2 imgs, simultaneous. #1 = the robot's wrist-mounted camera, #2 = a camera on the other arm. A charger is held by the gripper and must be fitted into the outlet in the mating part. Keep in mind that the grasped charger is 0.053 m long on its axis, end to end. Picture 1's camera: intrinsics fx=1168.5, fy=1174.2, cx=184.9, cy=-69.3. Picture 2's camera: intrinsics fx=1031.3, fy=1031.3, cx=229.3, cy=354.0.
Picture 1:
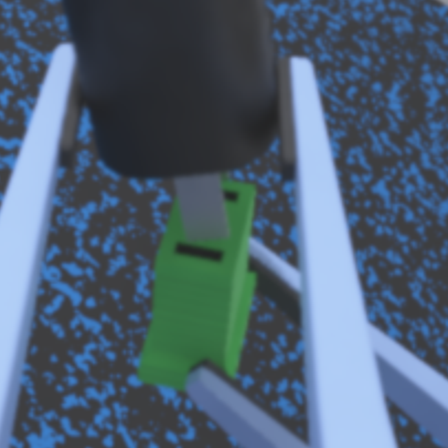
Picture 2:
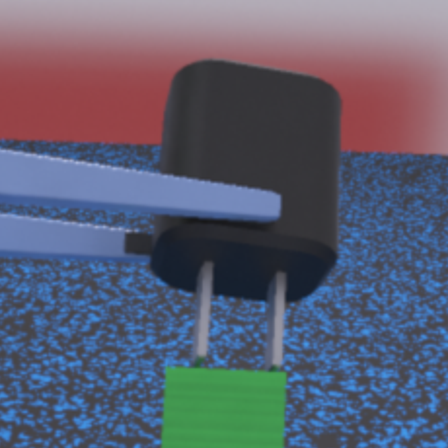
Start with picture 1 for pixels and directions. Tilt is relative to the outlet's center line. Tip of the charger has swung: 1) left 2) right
2

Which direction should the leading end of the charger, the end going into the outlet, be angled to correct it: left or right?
left

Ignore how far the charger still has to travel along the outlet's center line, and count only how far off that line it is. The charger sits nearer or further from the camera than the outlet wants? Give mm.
Further, 1.6 mm.

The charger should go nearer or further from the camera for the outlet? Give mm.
Nearer, 1.6 mm.

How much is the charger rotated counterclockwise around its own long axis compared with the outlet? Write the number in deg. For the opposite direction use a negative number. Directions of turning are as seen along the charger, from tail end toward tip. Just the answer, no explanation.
+10.3

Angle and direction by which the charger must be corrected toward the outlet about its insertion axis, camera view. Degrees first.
10.3° clockwise

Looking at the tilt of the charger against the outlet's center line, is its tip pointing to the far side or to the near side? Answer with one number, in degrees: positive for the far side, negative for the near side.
-2.4

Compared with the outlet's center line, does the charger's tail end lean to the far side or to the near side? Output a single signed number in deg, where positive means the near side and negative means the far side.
-2.4

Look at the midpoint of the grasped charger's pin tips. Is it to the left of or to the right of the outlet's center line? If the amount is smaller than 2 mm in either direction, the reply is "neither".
neither
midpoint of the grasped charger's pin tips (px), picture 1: [209, 209]
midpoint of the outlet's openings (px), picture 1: [207, 221]
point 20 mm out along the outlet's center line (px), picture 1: [215, 118]
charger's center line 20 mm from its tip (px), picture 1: [188, 102]
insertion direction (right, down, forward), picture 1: [-0.05, 0.86, 0.51]
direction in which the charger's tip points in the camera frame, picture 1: [0.16, 0.88, 0.45]
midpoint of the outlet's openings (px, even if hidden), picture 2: [225, 374]
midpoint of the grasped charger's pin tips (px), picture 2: [235, 368]
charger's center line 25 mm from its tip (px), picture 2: [243, 235]
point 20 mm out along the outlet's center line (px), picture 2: [231, 257]
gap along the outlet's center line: 1.1 mm
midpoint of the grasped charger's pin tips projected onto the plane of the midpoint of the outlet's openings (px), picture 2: [235, 374]
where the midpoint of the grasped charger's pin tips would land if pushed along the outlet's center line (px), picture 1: [208, 214]

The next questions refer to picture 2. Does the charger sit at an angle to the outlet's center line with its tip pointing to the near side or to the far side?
near side
